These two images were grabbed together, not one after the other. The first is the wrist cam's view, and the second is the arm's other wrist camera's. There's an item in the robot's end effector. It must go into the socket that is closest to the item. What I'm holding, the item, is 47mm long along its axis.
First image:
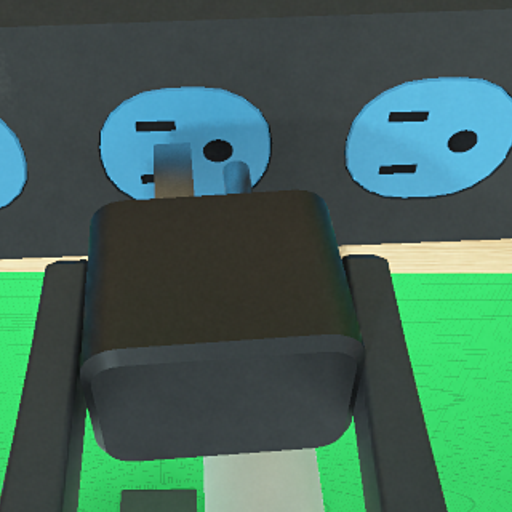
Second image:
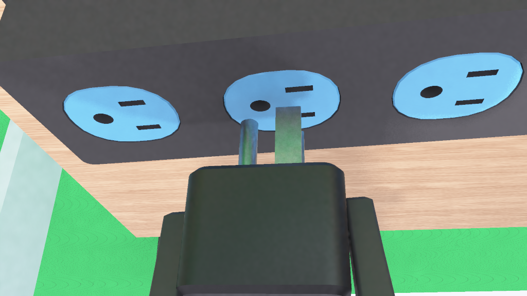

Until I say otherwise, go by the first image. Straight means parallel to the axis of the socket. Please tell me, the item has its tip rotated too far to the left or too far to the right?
Too far to the left.
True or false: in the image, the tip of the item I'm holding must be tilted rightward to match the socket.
True
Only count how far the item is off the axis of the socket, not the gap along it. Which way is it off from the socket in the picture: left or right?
Right
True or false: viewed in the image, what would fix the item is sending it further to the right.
False
